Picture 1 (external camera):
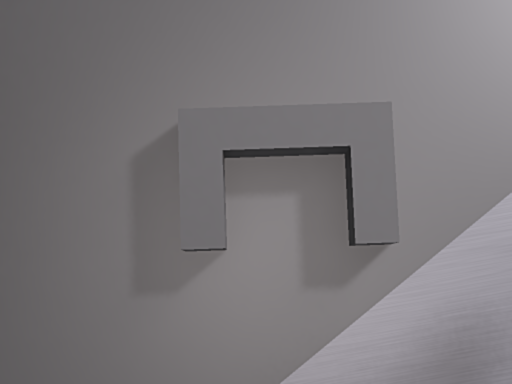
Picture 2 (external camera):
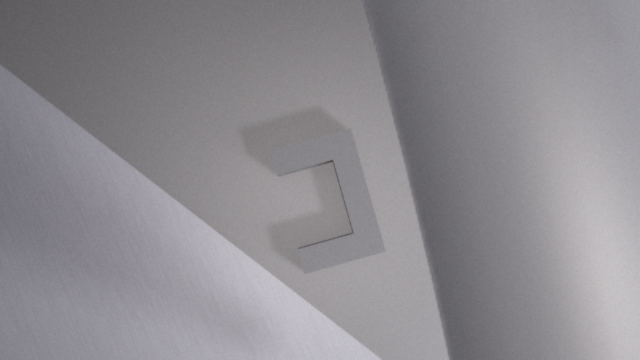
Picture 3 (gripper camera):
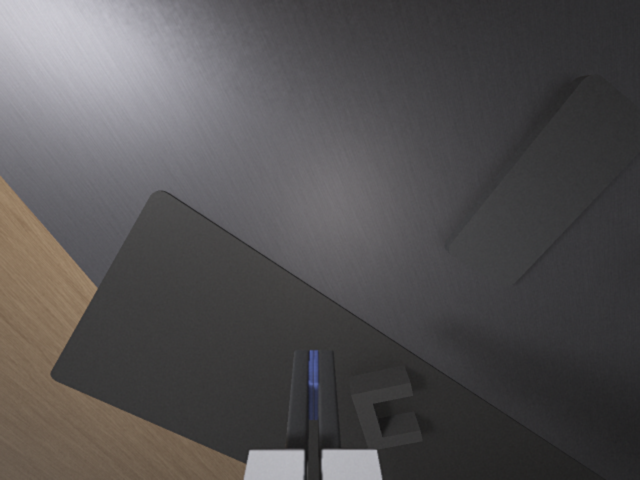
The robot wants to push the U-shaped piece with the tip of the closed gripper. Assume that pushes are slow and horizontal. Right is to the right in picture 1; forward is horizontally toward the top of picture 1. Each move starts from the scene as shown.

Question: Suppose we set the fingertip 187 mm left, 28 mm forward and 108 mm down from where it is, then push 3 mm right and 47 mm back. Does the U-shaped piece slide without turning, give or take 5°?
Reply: No.

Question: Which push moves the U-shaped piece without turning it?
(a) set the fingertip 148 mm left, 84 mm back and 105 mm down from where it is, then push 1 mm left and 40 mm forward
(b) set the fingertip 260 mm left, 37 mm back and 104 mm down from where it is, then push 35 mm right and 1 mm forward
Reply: (b)

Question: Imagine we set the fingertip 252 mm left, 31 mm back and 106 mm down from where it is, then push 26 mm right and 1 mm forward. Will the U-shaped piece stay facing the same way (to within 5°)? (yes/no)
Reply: yes
